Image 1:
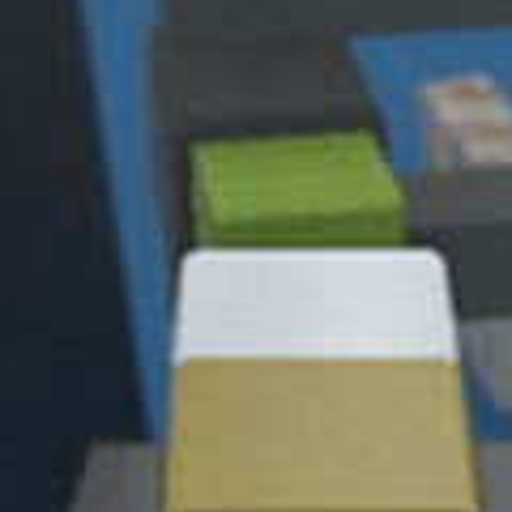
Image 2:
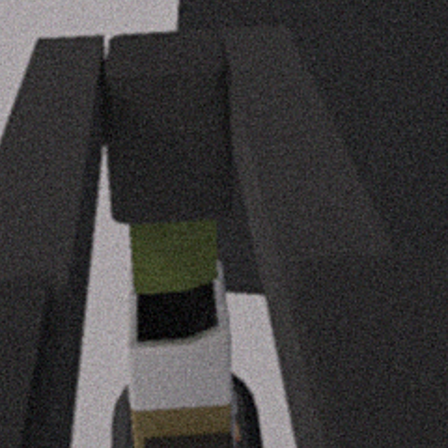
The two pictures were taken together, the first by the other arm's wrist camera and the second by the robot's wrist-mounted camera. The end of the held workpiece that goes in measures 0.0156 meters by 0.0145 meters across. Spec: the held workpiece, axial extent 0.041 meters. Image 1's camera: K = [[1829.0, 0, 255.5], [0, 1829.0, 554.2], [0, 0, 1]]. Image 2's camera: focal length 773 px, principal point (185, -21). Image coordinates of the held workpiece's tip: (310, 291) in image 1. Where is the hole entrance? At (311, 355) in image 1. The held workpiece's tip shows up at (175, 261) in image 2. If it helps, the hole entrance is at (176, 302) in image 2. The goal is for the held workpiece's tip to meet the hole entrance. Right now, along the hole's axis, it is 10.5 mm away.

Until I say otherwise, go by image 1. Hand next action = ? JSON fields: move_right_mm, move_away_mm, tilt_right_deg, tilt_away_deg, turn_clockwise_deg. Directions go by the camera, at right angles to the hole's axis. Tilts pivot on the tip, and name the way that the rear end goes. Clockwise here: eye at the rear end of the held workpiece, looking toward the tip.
{"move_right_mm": 0.0, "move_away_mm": -0.1, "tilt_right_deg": 9, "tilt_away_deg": 1, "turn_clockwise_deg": 0}
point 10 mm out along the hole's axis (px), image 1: (309, 293)
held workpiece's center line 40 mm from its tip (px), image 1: (239, 97)
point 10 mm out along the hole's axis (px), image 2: (174, 263)
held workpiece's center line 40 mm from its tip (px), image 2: (163, 55)
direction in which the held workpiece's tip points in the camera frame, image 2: [0.04, 0.95, 0.30]
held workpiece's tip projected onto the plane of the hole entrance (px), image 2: (177, 303)
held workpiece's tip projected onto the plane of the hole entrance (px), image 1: (312, 356)
